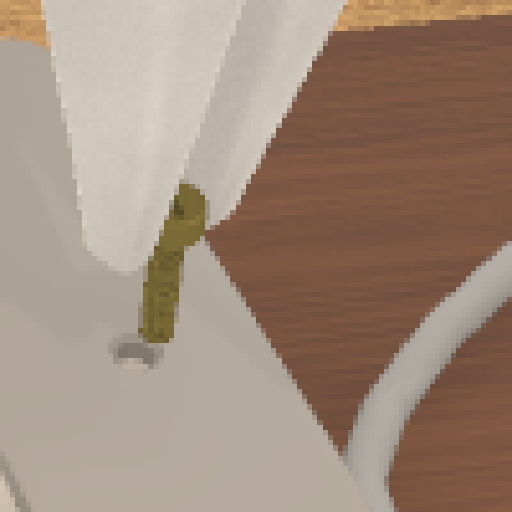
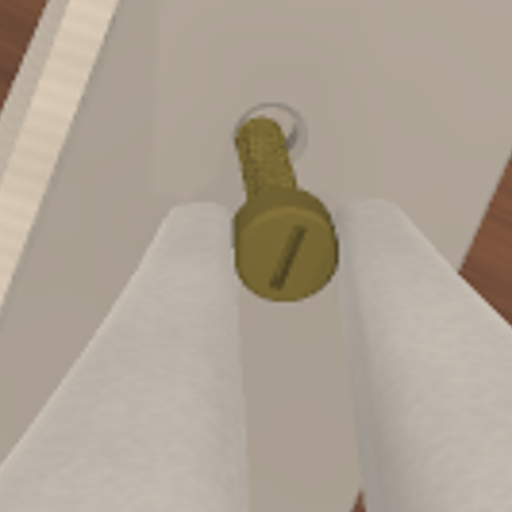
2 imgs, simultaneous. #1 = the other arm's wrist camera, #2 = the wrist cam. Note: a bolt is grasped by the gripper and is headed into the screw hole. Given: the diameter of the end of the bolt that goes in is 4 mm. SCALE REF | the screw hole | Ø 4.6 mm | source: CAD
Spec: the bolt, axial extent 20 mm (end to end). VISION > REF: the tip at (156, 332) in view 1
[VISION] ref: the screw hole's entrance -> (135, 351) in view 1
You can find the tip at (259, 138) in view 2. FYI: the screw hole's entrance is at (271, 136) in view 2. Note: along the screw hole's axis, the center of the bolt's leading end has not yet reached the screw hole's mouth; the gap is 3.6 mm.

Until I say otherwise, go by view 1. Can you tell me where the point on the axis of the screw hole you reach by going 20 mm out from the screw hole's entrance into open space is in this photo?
(155, 218)
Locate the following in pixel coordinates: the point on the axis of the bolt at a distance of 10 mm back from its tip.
(164, 267)
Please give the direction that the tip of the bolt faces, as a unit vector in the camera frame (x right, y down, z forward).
[-0.09, 0.71, 0.70]
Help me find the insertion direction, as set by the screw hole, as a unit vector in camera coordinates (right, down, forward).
[-0.12, 0.72, 0.68]
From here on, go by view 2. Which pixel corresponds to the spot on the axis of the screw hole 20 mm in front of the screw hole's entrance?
(289, 254)
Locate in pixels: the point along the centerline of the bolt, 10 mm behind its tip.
(272, 194)
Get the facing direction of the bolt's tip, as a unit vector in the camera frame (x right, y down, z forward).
[-0.07, -0.26, 0.96]
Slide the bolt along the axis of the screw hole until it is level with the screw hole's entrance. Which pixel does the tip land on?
(257, 119)
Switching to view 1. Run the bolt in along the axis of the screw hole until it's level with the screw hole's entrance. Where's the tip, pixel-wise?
(153, 355)
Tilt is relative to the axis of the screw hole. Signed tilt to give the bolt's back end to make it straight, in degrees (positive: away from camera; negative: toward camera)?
+2°
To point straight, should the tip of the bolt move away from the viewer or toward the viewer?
toward
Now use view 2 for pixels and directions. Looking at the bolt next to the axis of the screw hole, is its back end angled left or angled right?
Right
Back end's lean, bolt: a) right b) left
a
